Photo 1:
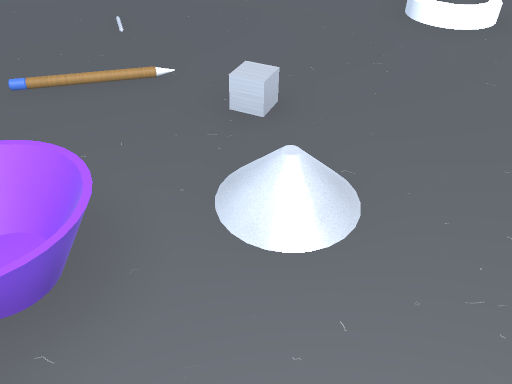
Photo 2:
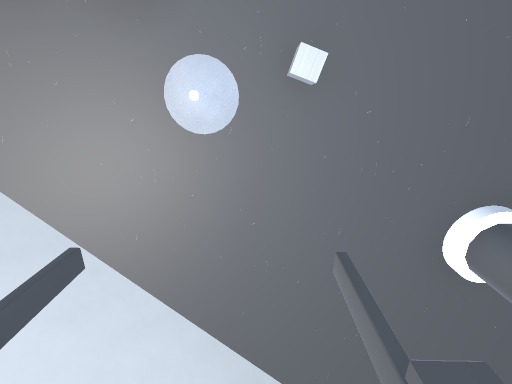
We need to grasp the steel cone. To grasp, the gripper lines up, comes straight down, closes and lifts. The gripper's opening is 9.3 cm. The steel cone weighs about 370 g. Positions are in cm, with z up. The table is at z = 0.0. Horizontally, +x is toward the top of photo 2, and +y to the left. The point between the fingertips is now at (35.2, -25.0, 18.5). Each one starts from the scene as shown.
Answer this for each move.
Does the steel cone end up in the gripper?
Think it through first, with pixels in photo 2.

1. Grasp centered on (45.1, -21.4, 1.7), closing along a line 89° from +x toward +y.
Open fingertips: (142, 47) and (250, 48)
Their height above the table: 1.7 cm
Way in: clear.
Between the pads: nothing. They close 1.4 cm short of it.
Answer: No

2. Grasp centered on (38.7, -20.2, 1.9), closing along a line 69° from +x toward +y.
Open fingertips: (139, 107) and (234, 143)
Their height above the table: 1.9 cm
Way in: clear.
Between the pads: nothing. They close 0.8 cm short of it.
Answer: No
